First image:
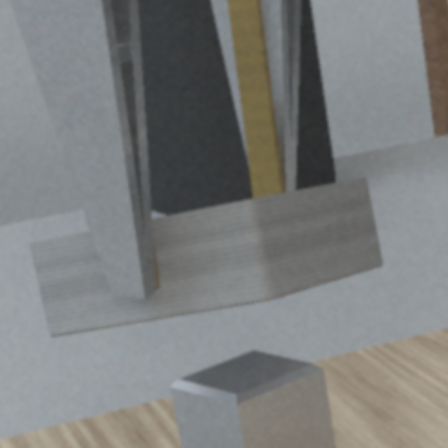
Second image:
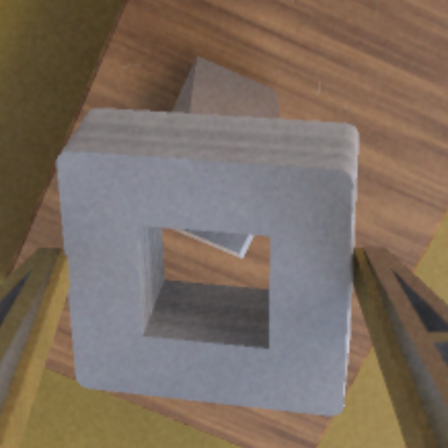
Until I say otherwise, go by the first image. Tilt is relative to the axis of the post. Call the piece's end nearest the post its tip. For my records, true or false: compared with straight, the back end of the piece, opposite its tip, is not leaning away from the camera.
False

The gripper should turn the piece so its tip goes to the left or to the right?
So the tip goes to the left.

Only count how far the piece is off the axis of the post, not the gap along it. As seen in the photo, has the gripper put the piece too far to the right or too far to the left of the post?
It has put it too far to the left.

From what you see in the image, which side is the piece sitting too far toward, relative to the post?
The left
